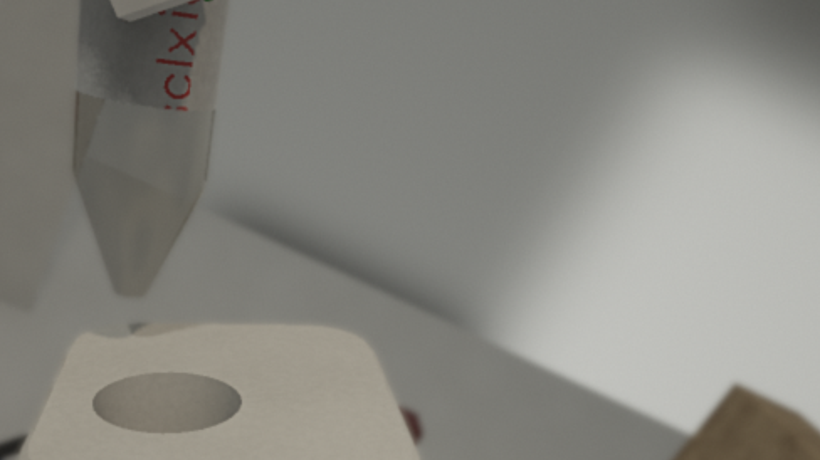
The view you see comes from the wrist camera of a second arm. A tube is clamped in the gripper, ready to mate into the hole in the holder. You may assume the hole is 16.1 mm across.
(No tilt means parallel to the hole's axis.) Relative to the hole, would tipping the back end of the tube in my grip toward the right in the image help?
No
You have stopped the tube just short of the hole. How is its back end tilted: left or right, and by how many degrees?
Right, 7°
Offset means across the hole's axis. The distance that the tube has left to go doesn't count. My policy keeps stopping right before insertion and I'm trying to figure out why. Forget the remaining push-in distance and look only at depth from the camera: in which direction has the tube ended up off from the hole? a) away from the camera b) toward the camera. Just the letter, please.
a
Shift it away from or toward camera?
Toward
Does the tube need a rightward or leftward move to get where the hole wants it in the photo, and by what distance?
Rightward, 4 mm
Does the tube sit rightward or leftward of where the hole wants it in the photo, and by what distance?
Leftward, 4 mm
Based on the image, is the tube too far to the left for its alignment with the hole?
Yes
